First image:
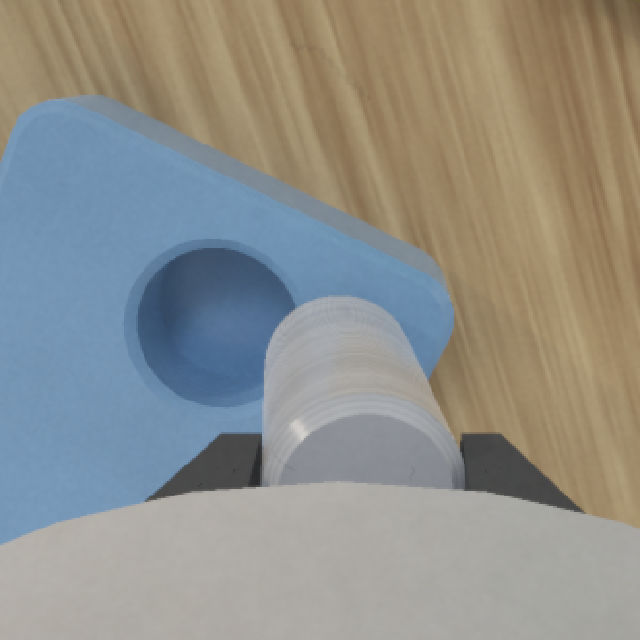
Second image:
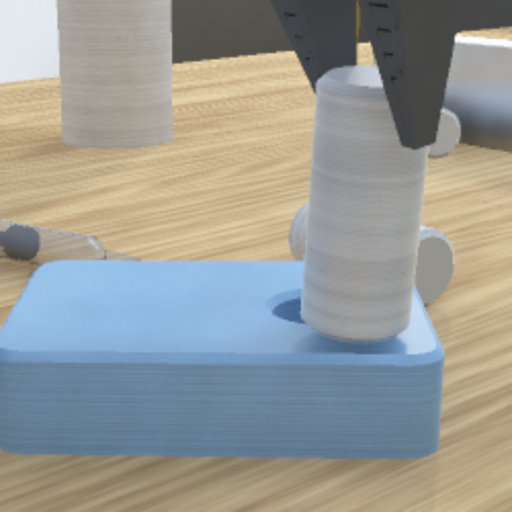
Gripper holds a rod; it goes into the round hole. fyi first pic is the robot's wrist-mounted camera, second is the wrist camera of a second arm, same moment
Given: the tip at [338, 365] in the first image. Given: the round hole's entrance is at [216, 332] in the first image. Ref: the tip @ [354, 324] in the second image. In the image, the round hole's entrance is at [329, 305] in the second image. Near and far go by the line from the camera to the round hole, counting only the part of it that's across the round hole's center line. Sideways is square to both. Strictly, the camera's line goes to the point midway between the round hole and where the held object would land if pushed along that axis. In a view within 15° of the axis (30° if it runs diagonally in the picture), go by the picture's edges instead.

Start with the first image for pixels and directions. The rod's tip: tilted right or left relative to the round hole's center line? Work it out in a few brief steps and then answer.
Tip at [338, 365]
30 mm back along its center line: [352, 435]
If it were straight, that would be at [328, 435]
The difference has a component of 23.2 px right
At about 8.48 px/mm, that's 23.2 / 8.48 = 2.7 mm
Its rear end leans asin(2.7 / 30) = 5° that way, so its tip points left
Answer: Left
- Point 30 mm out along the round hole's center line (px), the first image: [179, 395]
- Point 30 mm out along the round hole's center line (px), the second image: [333, 164]
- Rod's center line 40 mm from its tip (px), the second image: [372, 124]
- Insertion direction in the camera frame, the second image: [0.01, 0.95, 0.31]
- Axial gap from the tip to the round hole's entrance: 1.9 mm
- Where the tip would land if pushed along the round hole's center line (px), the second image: [353, 333]
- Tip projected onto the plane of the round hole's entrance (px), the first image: [339, 362]

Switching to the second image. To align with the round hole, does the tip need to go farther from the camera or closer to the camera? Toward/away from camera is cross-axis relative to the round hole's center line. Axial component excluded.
Farther
